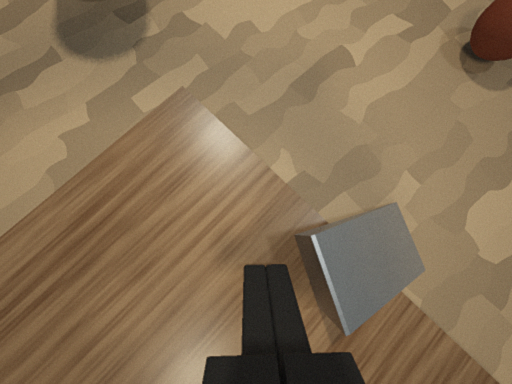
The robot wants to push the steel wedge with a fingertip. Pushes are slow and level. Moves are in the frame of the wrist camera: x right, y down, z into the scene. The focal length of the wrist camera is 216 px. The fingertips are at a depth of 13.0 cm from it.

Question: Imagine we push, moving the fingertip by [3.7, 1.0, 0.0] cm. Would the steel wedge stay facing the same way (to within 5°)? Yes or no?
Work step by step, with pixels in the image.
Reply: The push goes from [265, 274] to [327, 291].
In the image, it goes mostly right.
The center of mass is at [353, 259]. Projected to the push's height, it's at [347, 258].
The push's line passes below the center of mass.
Pushing right, below the center of mass, turns it counterclockwise.
Answer: No

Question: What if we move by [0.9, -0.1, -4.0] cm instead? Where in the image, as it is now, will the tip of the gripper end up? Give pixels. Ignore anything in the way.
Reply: [290, 308]

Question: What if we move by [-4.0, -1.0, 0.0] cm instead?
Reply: [199, 257]
